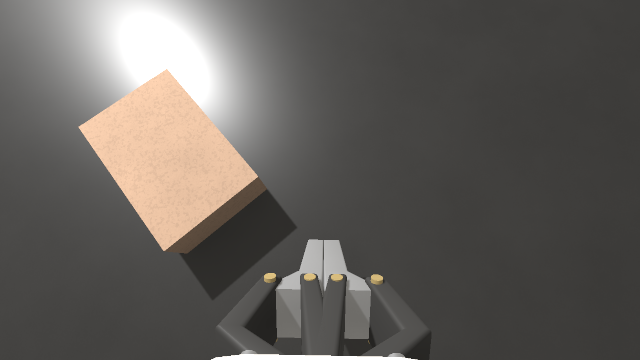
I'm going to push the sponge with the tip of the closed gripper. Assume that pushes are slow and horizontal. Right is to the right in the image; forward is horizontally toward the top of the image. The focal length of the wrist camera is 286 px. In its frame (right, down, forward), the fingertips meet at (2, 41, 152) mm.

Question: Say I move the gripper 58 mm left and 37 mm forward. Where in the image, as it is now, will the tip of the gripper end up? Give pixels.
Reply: (221, 189)

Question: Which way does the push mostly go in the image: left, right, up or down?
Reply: left

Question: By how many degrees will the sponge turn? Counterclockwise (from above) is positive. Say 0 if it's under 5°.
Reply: 0

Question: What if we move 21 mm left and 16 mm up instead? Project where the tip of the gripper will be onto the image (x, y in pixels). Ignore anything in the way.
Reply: (278, 257)
